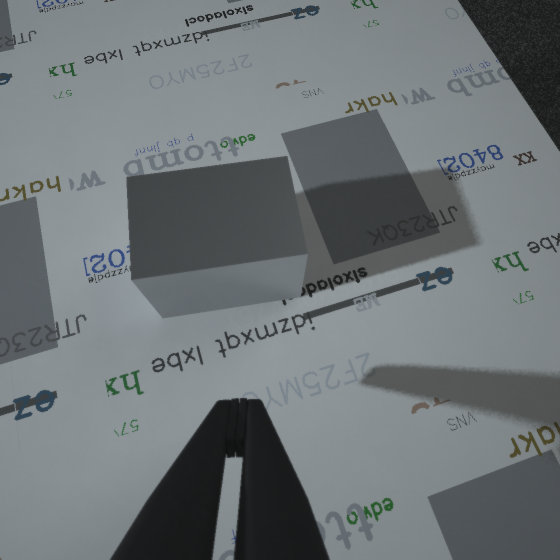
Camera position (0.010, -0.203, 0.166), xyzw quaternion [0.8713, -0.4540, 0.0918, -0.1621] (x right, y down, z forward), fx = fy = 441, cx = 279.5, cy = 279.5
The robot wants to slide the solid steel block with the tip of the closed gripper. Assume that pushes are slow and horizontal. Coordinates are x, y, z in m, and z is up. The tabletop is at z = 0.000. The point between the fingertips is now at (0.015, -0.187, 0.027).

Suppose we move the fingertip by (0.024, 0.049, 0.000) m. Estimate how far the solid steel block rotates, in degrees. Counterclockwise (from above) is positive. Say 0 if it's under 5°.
-21
